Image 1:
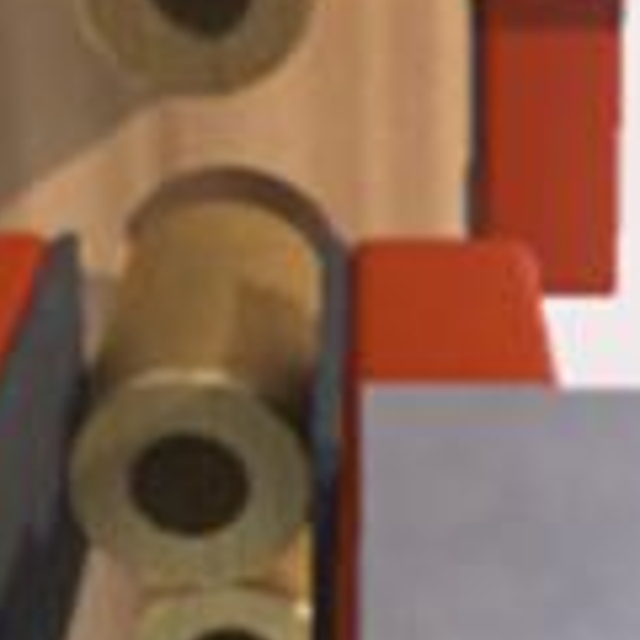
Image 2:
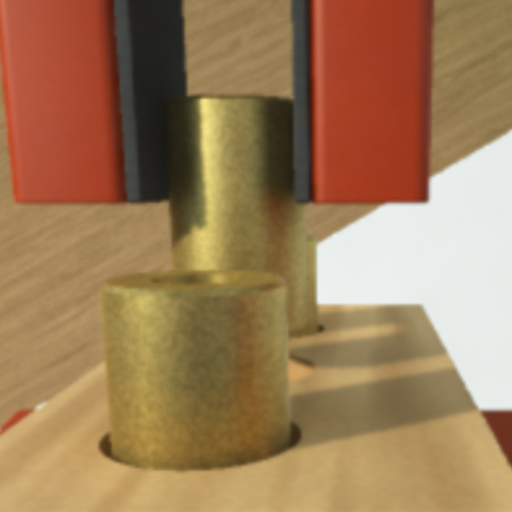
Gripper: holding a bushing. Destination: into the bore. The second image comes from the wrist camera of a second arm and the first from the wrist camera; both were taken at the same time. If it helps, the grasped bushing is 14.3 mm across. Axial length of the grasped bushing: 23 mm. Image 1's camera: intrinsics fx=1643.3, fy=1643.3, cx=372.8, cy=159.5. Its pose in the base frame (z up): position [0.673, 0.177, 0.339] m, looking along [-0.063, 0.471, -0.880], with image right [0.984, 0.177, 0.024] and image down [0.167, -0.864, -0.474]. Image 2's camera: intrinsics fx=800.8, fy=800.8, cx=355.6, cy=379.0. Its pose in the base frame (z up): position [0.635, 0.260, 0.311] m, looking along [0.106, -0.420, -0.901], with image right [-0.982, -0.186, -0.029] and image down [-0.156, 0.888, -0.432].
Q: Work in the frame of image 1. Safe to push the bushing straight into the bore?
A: Yes. It's lined up and straight, so guide it straight in.
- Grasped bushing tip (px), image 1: [222, 297]
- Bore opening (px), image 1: [229, 269]
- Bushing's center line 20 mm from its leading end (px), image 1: [194, 455]
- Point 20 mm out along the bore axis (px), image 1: [204, 415]
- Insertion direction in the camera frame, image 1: [0.00, -0.38, 0.93]
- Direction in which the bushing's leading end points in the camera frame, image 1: [0.00, -0.38, 0.93]
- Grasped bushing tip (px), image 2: [242, 323]
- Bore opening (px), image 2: [243, 368]
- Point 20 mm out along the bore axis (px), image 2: [237, 183]
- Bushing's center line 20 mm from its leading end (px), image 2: [235, 132]
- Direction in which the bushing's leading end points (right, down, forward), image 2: [0.00, 0.97, 0.24]
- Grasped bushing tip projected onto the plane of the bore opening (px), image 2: [243, 369]
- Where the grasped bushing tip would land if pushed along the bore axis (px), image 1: [228, 264]

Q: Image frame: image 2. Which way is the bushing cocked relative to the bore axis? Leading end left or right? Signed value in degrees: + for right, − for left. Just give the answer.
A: 0
